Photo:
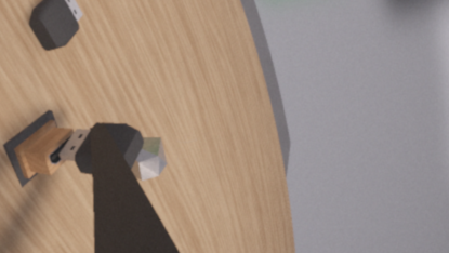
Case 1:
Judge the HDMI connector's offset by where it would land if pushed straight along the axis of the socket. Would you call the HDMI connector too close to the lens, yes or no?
No
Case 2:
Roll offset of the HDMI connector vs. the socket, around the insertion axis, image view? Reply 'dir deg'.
ccw 14
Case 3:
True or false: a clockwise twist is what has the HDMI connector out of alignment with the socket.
False
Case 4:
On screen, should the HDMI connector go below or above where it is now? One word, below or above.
below
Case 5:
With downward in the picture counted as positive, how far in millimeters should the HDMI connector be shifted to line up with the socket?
+2.5 mm
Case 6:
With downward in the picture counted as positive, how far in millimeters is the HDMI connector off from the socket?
-2.5 mm
